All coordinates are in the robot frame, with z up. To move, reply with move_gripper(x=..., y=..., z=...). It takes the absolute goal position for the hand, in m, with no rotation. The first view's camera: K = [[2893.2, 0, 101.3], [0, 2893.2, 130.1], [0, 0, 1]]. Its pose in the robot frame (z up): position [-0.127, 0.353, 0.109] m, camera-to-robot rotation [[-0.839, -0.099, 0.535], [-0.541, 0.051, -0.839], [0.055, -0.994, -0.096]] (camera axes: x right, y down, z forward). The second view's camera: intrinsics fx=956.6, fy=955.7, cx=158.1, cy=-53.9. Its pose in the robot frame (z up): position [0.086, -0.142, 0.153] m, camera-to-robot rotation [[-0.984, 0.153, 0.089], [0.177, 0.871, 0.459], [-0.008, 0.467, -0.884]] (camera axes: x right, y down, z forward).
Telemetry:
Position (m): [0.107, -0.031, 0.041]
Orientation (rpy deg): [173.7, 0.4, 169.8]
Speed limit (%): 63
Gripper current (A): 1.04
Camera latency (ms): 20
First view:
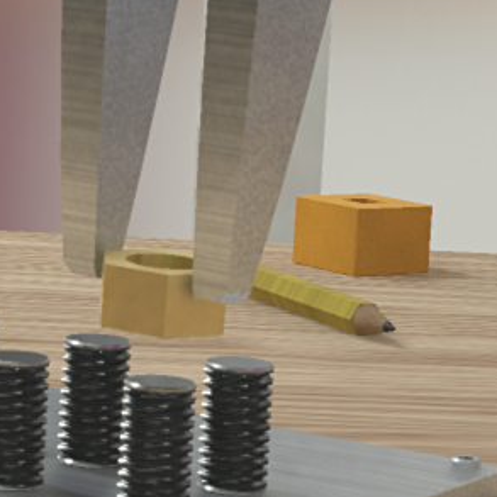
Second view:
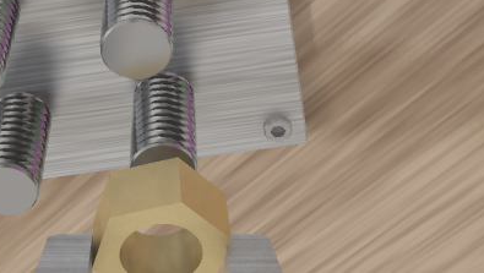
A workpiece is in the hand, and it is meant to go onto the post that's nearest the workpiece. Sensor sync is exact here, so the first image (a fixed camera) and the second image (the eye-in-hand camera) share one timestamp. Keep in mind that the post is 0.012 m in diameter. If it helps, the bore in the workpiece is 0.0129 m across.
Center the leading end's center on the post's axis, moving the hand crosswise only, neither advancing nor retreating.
move_gripper(x=0.106, y=-0.031, z=0.041)
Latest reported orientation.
[173.7, 0.4, 169.8]
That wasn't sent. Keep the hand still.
move_gripper(x=0.107, y=-0.031, z=0.041)
